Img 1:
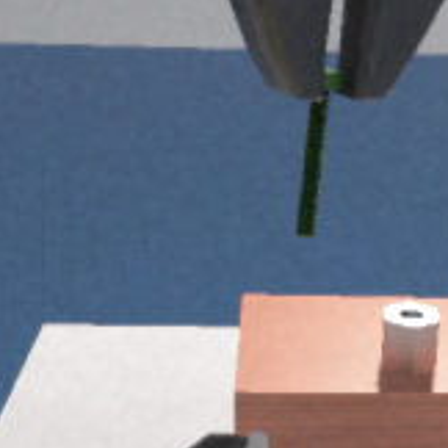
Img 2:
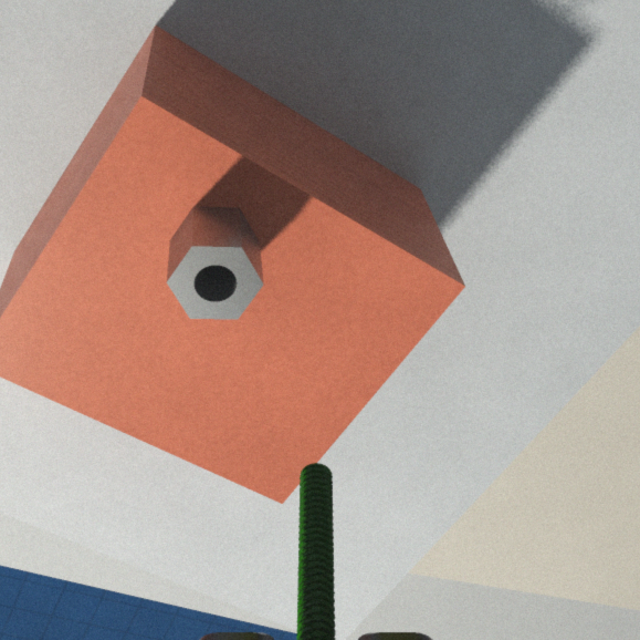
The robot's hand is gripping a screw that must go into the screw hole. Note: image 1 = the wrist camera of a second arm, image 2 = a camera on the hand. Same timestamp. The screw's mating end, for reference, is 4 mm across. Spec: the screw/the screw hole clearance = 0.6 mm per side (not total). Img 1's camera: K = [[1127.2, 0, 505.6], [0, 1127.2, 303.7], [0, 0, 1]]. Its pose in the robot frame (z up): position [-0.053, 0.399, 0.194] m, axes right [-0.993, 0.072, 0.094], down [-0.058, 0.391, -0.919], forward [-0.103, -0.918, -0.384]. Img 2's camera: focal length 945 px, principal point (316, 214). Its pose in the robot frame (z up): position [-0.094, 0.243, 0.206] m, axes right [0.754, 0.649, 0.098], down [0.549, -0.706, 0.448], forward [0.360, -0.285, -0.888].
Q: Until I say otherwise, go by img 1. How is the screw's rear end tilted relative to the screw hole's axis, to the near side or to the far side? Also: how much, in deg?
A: Far side, 4 deg
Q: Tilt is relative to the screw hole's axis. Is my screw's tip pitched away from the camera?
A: No.
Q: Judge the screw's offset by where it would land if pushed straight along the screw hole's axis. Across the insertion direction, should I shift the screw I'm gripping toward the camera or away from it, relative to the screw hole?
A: I should shift it toward the camera.
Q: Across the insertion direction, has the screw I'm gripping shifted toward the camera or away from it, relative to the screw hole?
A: It has shifted away from the camera.
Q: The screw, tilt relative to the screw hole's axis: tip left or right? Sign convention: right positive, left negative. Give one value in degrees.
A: -4
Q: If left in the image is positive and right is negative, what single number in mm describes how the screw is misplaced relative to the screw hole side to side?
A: +21 mm
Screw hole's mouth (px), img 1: (411, 314)
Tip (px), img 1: (304, 234)
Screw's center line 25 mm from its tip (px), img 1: (318, 108)
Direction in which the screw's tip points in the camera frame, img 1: [-0.16, 0.93, 0.32]
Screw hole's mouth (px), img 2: (215, 283)
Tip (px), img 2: (316, 474)
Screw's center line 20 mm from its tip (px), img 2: (316, 610)
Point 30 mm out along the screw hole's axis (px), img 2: (216, 447)
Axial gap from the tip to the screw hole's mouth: 12 mm
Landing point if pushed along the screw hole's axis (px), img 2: (307, 411)
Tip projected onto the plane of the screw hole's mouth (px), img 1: (303, 291)
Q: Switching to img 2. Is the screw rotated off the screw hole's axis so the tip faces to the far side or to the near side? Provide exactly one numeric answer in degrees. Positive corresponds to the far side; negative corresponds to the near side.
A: 0
